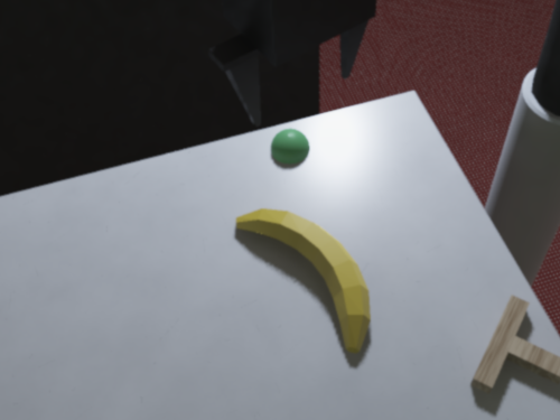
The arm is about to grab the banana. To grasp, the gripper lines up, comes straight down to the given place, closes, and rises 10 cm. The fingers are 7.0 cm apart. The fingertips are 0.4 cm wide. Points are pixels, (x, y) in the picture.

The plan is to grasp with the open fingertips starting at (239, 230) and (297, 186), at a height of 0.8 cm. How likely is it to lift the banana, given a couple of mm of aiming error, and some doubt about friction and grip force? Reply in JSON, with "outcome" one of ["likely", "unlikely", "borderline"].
{"outcome": "borderline"}
